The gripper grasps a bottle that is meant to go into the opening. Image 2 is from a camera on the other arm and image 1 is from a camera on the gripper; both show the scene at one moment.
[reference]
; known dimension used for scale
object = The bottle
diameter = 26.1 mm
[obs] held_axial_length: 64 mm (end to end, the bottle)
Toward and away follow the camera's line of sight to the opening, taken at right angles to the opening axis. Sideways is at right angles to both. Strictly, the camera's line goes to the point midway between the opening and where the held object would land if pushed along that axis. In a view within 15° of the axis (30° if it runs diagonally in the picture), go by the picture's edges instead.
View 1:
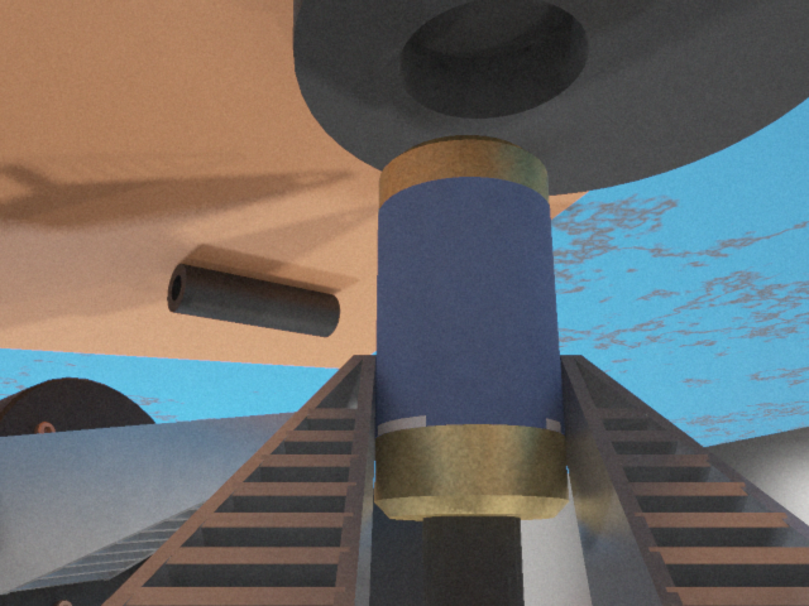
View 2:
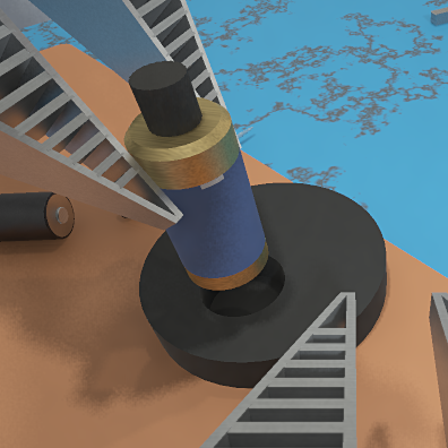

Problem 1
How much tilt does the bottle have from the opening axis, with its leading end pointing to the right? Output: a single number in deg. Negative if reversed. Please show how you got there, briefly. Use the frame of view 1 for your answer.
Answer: Leading end at [462, 172]
50 mm back along its center line: [470, 502]
If it were straight, that would be at [488, 502]
The difference has a component of 17.7 px to the left
At about 7.46 px/mm, that's 17.7 / 7.46 = 2.4 mm
Its back end leans asin(2.4 / 50) = 3° that way, so its leading end points to the right
=> 3

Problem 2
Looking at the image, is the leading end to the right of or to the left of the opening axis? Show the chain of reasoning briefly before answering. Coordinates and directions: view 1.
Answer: Leading end at [462, 172], opening at [492, 65]
Gap along the axis ≈ 17.5 mm
Pushed straight in, it lands at [454, 77]
Its miss has a component of 38.8 px to the left
Scale that way ≈ 6.22 px/mm
Offset = 38.8 / 6.22 = 6.2 mm
=> left

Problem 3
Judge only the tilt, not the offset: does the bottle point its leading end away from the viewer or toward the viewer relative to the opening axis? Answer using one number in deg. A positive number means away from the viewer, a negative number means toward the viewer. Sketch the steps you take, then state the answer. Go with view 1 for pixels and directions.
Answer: If it were straight, the bottle would be seen about 61° from end-on
It's seen about 61° from end-on
Its back end leans 61 - 61 = 0°
=> 0

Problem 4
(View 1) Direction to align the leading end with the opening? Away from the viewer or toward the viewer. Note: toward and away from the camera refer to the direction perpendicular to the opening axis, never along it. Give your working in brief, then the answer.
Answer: View 1: leading end at [462, 172], opening at [492, 65]
View 2: leading end at [229, 261], opening at [242, 282]
Let g be the gap along the axis, d the offset away from view 1's camera, and s the offset to the right in view 1
s ≈ -6.2 mm
In view 1 it looks 15.2 mm out along the axis: 0.8 g + 0.6 d + 0.02 s = 15.2
In view 2 it looks 7.7 mm out along the axis: 0.7 g - 0.42 d + 0.58 s = 7.7
Solving: g = 17.5 mm, d = 2.2 mm
=> toward

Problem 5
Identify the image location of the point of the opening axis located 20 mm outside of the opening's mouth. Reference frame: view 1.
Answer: [503, 175]

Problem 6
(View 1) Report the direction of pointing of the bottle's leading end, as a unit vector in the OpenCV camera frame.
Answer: [0.00, -0.95, 0.32]

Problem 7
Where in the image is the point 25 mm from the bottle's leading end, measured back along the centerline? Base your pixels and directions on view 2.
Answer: [207, 204]

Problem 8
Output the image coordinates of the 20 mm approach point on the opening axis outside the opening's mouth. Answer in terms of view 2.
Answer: [229, 242]

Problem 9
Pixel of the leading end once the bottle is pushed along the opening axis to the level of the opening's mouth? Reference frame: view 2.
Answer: [241, 297]

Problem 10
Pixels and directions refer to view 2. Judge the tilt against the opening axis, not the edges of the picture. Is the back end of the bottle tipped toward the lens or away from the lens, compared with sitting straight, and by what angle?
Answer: Toward the lens, 2°

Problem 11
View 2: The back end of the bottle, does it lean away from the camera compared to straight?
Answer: No
